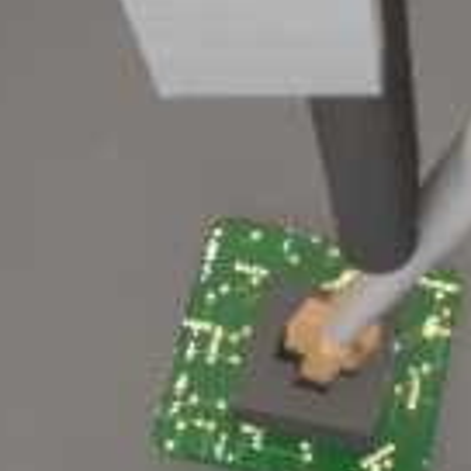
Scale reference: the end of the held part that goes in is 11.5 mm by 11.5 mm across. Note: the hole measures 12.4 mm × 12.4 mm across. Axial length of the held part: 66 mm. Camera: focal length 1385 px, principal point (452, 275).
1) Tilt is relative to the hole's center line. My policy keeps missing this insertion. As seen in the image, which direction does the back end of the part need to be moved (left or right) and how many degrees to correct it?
Left, 15 degrees
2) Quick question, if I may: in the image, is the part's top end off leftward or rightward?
It is off 15° rightward.
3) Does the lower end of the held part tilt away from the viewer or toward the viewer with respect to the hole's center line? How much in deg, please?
toward, 2°
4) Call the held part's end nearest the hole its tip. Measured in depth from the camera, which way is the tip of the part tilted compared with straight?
Toward the camera
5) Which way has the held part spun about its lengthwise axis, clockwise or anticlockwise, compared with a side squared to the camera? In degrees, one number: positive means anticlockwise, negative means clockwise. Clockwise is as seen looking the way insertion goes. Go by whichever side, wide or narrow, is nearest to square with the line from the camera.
24
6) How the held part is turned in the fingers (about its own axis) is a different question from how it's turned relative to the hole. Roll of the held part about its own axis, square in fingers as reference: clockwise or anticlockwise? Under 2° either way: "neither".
clockwise
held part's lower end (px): (320, 347)
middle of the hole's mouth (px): (319, 352)
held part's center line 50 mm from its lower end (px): (445, 207)
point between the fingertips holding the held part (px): (470, 204)
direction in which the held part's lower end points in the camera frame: [-0.39, 0.39, 0.83]
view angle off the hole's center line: 21°
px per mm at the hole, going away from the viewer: 6.0
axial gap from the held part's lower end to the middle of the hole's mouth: 2.2 mm
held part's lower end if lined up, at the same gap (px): (319, 347)
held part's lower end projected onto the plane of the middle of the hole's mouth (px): (319, 353)
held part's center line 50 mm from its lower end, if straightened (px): (338, 198)
